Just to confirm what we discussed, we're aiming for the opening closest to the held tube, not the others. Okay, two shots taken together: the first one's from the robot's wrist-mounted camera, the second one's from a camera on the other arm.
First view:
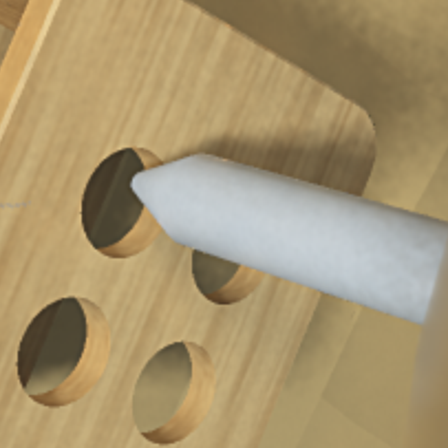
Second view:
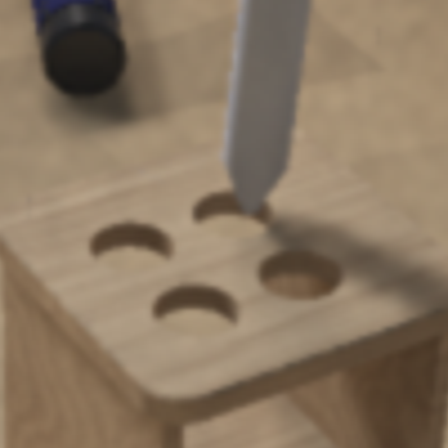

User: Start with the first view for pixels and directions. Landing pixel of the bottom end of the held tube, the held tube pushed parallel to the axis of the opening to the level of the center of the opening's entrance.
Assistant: (138,182)

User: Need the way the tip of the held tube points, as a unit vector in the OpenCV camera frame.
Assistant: [-0.70, -0.23, 0.68]

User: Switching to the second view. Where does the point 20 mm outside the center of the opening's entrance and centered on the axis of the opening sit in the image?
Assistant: (241,81)

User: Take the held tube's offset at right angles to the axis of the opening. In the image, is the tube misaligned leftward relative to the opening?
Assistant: No

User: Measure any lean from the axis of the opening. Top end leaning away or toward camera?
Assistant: toward

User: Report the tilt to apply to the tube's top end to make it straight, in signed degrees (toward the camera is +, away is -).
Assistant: -2°

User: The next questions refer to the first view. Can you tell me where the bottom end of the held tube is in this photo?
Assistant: (140,182)

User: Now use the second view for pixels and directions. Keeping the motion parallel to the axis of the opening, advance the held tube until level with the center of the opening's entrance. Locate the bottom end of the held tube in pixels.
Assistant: (249,210)

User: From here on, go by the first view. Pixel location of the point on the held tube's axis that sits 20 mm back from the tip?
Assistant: (290,228)

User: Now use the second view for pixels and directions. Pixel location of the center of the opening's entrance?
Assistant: (233,214)

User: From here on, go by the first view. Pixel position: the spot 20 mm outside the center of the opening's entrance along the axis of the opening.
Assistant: (267,252)

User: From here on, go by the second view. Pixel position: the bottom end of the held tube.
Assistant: (249,209)

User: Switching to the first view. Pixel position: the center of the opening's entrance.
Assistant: (127,203)

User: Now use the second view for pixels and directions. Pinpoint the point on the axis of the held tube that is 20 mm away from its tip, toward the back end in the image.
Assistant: (265,80)

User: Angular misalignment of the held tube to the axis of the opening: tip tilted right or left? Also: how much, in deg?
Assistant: 3 deg left

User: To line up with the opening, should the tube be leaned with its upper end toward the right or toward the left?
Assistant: Its upper end should be leaned toward the left.

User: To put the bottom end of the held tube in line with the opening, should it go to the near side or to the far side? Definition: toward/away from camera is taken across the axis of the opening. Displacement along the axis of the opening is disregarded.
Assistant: near side

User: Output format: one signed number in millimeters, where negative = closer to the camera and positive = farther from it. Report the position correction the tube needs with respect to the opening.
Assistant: -1.0

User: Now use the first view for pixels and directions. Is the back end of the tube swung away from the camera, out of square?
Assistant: Yes

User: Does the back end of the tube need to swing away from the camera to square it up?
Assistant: No

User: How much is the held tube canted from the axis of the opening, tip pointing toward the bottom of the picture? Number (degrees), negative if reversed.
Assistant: 1

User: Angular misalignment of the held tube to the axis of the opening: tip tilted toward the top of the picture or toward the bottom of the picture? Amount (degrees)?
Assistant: 1 deg down
